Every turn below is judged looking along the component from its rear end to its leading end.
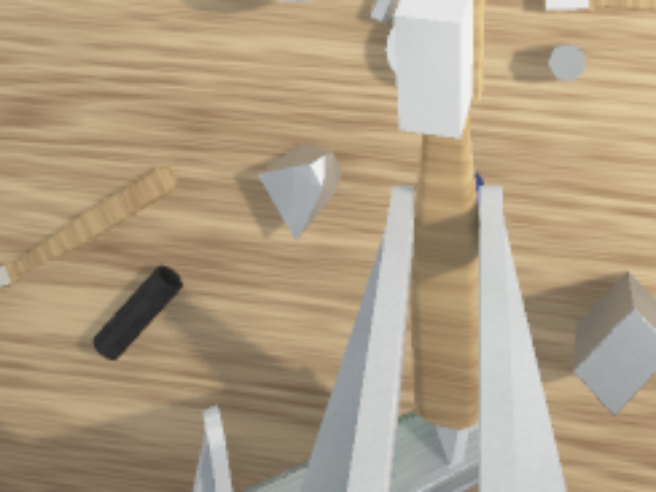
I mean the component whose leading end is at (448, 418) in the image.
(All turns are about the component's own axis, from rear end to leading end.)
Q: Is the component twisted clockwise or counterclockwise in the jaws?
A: Clockwise
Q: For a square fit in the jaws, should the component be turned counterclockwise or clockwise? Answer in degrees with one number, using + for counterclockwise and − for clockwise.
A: 10
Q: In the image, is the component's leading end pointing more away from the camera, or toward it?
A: Away
